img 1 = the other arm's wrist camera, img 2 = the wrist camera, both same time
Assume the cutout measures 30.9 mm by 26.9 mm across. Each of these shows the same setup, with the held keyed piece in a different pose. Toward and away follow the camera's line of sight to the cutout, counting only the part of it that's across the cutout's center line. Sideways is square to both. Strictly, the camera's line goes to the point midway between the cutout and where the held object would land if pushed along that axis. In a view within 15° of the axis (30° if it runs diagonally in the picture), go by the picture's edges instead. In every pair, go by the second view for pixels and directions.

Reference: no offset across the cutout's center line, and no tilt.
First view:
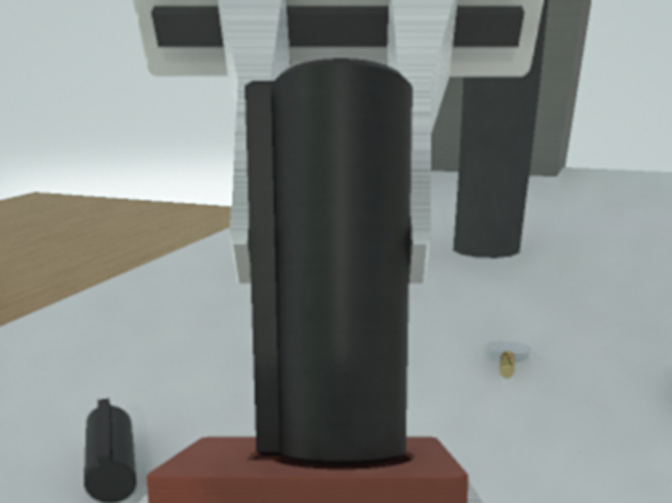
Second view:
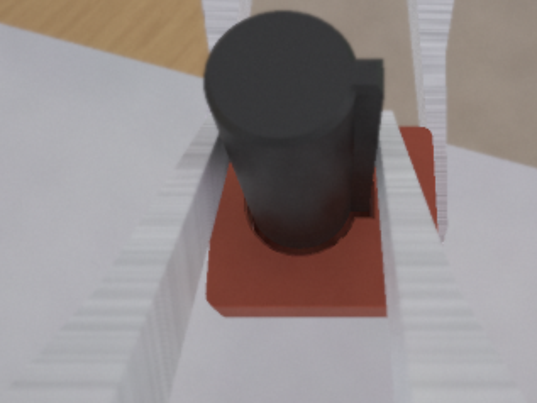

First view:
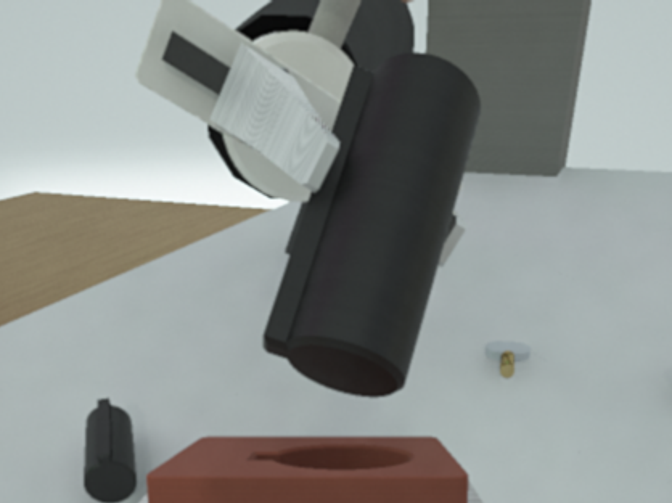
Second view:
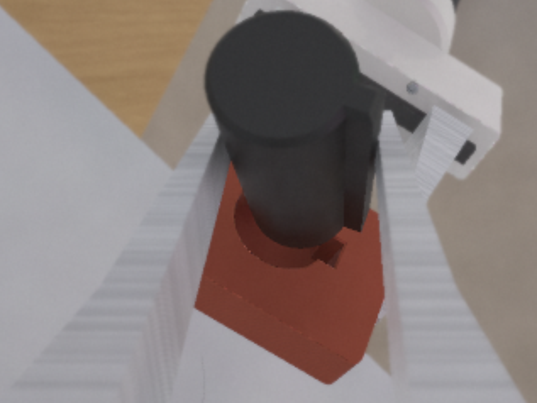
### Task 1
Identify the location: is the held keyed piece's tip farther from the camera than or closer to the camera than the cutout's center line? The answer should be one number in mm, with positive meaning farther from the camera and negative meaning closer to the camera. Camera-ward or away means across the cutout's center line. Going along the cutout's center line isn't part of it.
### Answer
-3
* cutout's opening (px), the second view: [283, 221]
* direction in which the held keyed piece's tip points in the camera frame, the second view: [-0.01, 0.39, 0.92]
